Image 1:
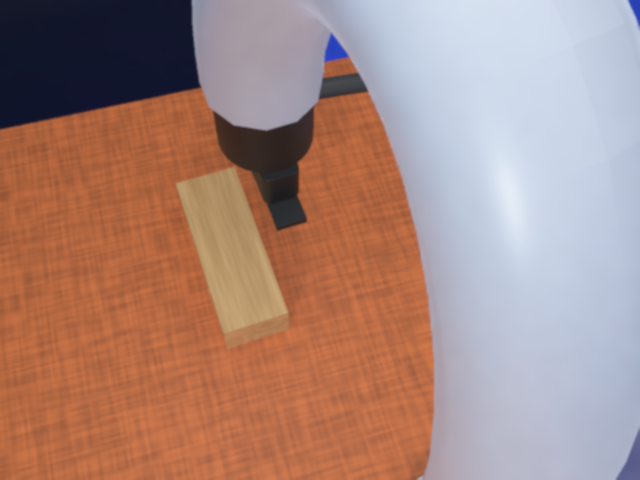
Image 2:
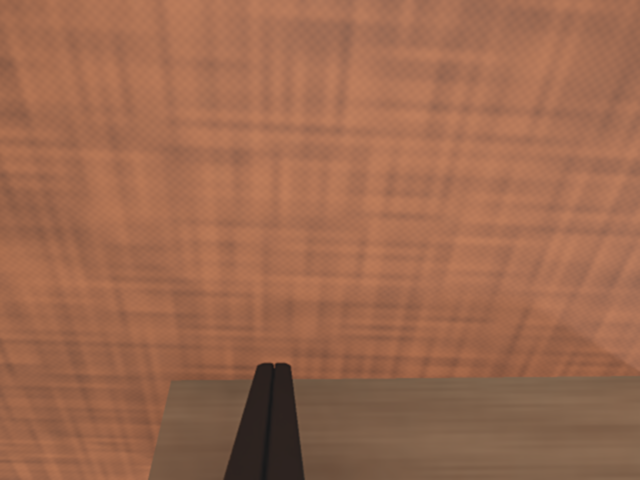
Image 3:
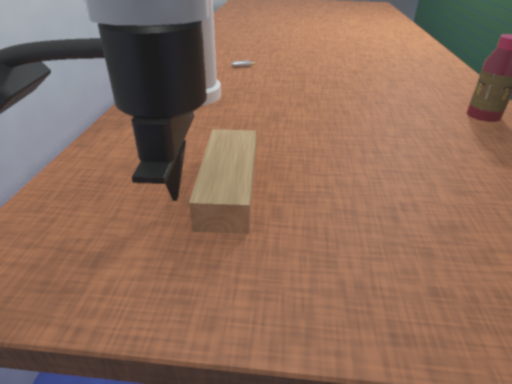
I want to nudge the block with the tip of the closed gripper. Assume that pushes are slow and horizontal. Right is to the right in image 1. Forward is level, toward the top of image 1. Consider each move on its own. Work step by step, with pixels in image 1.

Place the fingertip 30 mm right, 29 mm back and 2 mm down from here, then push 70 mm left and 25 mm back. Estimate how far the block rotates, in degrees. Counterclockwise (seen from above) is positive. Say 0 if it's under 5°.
Center of mass: [231, 254]
Path: [306, 235] to [216, 262]
The line of the push goes through the center of mass.
That leaves almost no lever to turn it.
Answer: 0

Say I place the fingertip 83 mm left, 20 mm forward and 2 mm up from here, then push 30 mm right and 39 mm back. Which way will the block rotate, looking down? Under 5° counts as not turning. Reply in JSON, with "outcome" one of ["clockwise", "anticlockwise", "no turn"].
Center of mass: [231, 254]
Path: [170, 179] to [203, 221]
The line of the push goes through the center of mass.
That leaves almost no lever to turn it.
Answer: {"outcome": "no turn"}

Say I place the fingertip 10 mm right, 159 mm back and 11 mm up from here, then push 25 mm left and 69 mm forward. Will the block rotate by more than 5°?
Center of mass: [231, 254]
Path: [276, 388] to [245, 297]
Looking along the push, its line passes 1 mm left of the center of mass.
That leaves almost no lever to turn it.
Answer: No.

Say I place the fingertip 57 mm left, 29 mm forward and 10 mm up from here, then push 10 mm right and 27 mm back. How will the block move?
Center of mass: [231, 254]
Path: [202, 166] to [211, 194]
Looking along the push, its line passes 1 mm left of the center of mass.
That leaves almost no lever to turn it.
Answer: It slides along with almost no turn.
